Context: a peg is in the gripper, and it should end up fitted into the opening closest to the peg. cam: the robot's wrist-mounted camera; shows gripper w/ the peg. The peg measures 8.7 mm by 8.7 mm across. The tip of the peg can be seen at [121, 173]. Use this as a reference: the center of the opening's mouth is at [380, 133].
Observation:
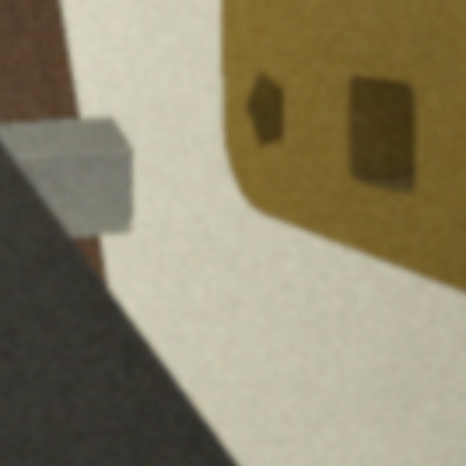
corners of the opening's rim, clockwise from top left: [347, 74], [415, 83], [414, 197], [348, 178]
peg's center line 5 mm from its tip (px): [65, 177]
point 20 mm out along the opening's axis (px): [147, 152]
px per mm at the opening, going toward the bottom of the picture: 11.5
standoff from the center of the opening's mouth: 2.00 cm
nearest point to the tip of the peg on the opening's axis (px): [146, 152]
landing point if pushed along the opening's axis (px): [341, 155]

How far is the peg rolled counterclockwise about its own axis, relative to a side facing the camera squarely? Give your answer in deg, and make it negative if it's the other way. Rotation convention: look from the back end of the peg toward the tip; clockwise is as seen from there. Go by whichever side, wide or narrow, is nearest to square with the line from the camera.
-25.6

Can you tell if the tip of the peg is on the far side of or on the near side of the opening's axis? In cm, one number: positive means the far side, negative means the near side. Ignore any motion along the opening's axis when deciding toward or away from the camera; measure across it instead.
0.64

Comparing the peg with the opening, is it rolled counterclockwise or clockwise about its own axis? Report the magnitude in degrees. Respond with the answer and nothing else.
clockwise, 14.8°

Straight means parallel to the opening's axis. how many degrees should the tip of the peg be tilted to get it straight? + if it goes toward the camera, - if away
-7.8°

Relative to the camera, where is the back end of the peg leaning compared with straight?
Away from the camera
